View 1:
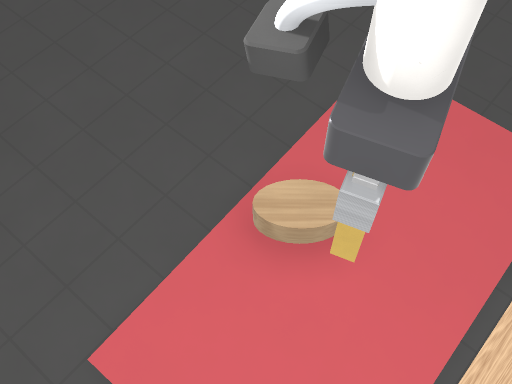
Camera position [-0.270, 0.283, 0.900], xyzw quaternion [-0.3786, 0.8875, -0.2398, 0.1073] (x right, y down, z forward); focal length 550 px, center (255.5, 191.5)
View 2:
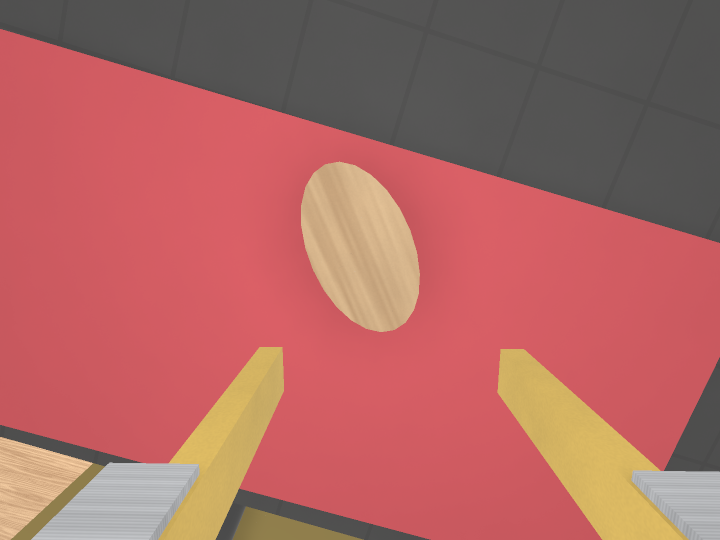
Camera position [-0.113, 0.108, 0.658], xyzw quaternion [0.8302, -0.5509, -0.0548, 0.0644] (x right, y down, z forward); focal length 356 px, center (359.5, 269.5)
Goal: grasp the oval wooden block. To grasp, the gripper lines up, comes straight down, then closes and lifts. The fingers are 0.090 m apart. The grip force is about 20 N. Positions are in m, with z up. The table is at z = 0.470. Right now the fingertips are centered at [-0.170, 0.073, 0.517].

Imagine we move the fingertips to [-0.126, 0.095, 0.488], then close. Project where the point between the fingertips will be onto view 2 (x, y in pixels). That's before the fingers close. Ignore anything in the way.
[382, 246]

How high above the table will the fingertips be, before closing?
0.018 m

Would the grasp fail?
No.
